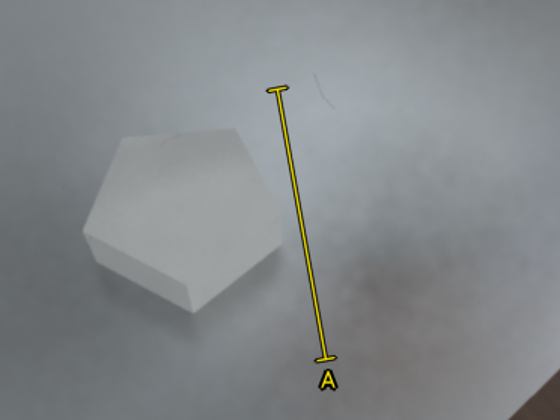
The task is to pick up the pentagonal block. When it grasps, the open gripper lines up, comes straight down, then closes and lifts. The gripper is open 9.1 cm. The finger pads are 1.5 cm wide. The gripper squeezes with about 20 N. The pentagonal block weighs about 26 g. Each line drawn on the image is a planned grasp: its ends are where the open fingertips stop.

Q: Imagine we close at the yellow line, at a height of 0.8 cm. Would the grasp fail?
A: Yes.
